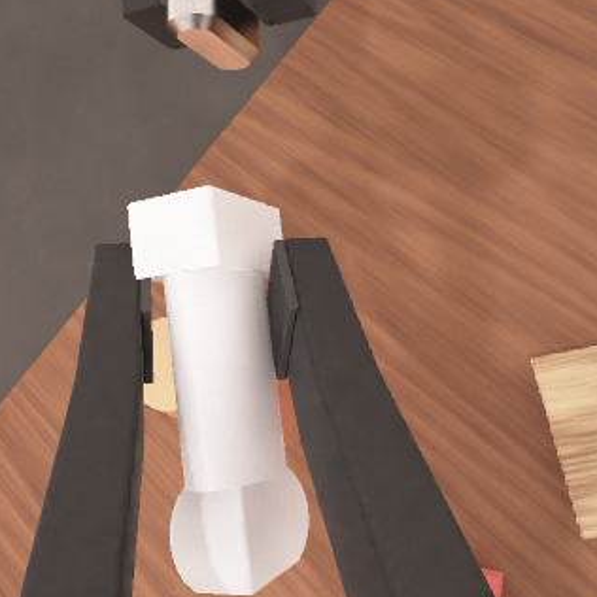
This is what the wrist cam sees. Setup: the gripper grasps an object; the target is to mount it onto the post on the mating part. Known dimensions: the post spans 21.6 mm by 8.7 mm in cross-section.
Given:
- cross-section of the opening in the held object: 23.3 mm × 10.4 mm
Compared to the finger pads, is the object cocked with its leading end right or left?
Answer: left
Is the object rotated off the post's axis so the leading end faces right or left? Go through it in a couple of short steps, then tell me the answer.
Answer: Leading end at (207, 206)
50 mm back along its center line: (243, 524)
If it were straight, that would be at (208, 525)
The difference has a component of 34.8 px right
At about 6.51 px/mm, that's 34.8 / 6.51 = 5.3 mm
Its rear end leans asin(5.3 / 50) = 6° that way, so its leading end points left
So: left
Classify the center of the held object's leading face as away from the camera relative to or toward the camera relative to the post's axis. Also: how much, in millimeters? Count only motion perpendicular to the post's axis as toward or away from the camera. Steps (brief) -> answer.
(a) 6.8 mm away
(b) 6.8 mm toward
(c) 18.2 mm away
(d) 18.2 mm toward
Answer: Leading end at (207, 206), post at (215, 50)
Gap along the axis ≈ 23.1 mm
Pushed straight on, it lands at (207, 66)
Its miss has a component of 15.8 px away from the camera
Scale that way ≈ 2.33 px/mm
Offset = 15.8 / 2.33 = 6.8 mm
So: a
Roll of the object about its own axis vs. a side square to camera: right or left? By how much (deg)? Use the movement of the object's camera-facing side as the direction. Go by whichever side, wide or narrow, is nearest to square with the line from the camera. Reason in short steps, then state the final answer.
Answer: Across its leading end, its midline runs from (169, 214) to (248, 197)
Square to the camera, that would run from (163, 211) to (252, 201)
So it's rolled about 26° left
So: 26 degrees left
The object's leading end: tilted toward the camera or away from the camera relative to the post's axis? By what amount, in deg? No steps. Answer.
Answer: 1 degree away
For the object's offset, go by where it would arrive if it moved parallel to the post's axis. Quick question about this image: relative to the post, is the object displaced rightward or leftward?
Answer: It's displaced leftward.
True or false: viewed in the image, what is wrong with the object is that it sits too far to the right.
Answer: False
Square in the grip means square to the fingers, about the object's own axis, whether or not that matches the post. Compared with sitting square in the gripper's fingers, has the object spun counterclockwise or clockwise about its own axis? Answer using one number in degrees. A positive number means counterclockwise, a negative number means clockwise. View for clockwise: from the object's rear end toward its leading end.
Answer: +31
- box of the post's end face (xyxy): [178, 29, 248, 69]
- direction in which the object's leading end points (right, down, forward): [-0.10, -0.99, 0.11]
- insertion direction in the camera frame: [0.00, -1.00, 0.09]
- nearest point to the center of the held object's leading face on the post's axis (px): (215, 198)
